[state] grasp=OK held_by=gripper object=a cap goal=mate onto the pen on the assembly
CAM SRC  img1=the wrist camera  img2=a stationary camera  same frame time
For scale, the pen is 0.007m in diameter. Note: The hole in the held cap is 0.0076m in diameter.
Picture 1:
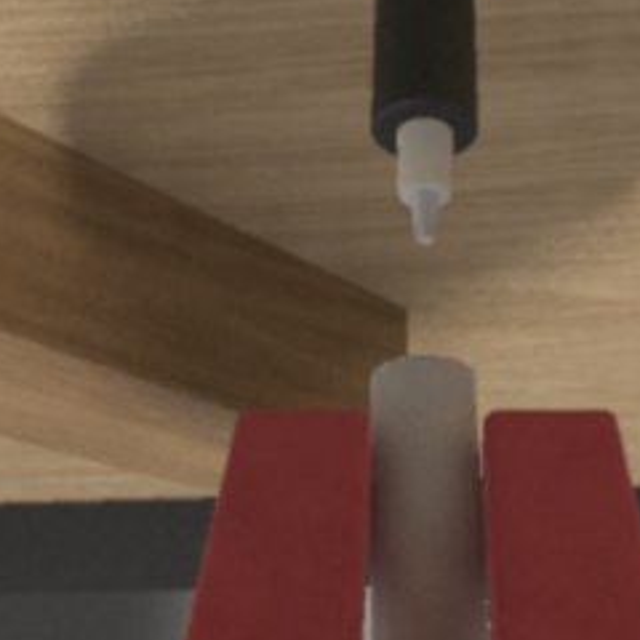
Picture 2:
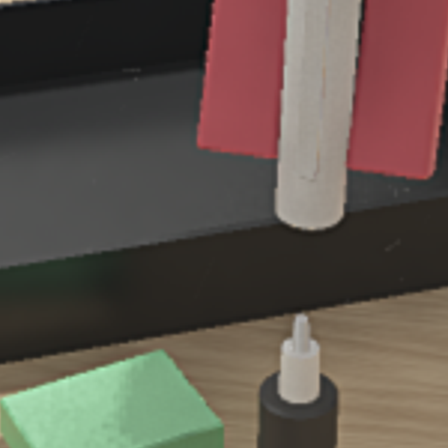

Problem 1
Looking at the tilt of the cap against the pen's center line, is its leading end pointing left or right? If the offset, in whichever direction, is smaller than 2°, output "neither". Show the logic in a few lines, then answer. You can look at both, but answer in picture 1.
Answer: Leading end at [423, 374]
20 mm back along its center line: [427, 563]
If it were straight, that would be at [422, 564]
The difference has a component of 5.0 px right
At about 10.1 px/mm, that's 5.0 / 10.1 = 0.5 mm
Its rear end leans asin(0.5 / 20) = 1° that way, so its leading end points left
Answer: neither
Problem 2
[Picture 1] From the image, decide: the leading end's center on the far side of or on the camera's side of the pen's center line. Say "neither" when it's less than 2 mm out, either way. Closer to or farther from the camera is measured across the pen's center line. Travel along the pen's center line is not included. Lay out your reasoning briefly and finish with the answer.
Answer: Picture 1: leading end at [423, 374], pen at [424, 239]
Picture 2: leading end at [309, 211], pen at [301, 318]
Let g be the gap along the axis, d the offset away from picture 1's camera, and s the offset to the right in picture 1
s ≈ -0.1 mm
In picture 1 it looks 14.7 mm out along the axis: 0.87 g + 0.49 d = 14.7
In picture 2 it looks 17.9 mm out along the axis: 0.8 g - 0.59 d - 0.11 s = 17.9
Solving: g = 19.3 mm, d = -4.2 mm
Answer: camera's side
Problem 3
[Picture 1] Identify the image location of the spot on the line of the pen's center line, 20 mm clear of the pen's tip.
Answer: [424, 395]
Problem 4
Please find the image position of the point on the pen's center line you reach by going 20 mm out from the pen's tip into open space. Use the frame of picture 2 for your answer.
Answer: [305, 221]
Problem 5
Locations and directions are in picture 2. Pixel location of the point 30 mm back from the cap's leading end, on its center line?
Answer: [320, 54]
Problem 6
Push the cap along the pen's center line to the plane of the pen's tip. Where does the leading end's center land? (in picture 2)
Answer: [305, 304]
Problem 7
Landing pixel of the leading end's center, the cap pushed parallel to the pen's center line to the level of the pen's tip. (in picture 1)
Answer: [423, 222]
